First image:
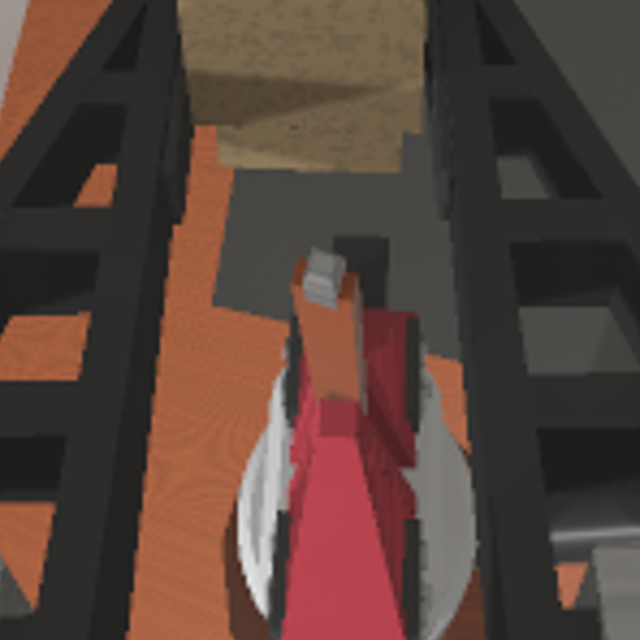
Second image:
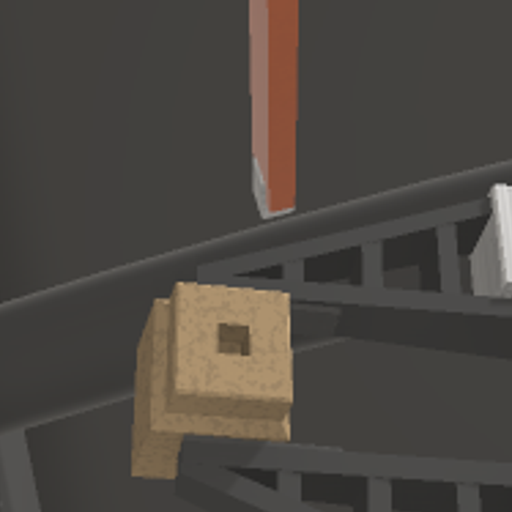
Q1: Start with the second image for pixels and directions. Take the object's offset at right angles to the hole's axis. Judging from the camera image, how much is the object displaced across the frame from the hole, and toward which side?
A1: 2.3 mm toward the left

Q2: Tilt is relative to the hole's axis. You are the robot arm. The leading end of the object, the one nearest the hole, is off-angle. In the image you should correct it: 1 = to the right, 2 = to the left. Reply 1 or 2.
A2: 2

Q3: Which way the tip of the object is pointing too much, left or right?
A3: It points too much to the right.

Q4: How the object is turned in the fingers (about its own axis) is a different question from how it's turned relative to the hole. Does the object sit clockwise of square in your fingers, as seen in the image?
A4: No

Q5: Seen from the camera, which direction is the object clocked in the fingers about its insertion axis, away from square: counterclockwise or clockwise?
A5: counterclockwise

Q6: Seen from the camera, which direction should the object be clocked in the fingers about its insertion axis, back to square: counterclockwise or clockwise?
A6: clockwise

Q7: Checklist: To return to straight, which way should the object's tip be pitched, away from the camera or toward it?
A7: The tip should be pitched 6° toward the camera.

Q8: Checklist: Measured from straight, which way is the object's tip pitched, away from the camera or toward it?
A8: The tip is pitched 6° away from the camera.

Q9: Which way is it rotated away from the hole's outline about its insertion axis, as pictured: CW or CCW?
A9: CCW

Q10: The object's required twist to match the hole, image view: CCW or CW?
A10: CW

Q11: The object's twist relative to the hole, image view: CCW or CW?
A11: CCW

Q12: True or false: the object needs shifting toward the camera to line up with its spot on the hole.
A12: False

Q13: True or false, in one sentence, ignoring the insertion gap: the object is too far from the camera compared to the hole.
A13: False, it is not too far from the camera.
